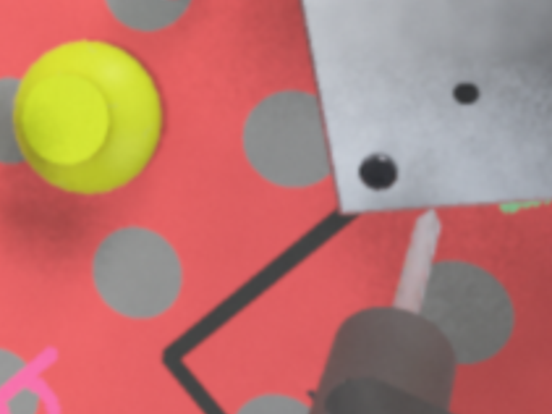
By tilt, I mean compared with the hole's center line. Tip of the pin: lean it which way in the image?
Left
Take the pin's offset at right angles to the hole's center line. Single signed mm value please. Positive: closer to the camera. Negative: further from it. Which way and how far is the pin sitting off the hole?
0.7
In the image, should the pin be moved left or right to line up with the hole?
Right
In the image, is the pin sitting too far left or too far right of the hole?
Left
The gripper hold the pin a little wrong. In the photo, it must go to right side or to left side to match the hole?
Right side
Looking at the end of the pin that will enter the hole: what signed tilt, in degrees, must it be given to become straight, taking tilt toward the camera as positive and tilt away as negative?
-7°
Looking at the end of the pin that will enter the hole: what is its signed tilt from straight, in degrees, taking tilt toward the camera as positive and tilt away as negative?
7°
